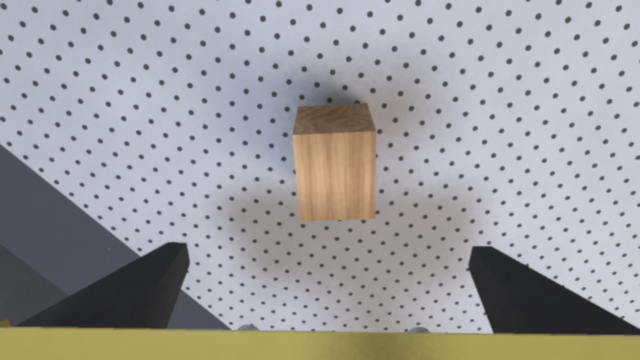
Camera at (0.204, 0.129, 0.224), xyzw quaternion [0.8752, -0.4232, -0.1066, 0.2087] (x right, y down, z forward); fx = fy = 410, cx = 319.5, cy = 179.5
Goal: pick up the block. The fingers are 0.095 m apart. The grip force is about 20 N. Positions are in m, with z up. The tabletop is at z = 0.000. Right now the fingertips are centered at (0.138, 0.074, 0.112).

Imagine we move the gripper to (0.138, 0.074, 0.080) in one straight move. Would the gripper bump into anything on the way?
No.

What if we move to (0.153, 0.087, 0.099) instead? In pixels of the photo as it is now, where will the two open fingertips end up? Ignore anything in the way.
(188, 183) and (465, 186)

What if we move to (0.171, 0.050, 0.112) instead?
(306, 225) and (600, 229)
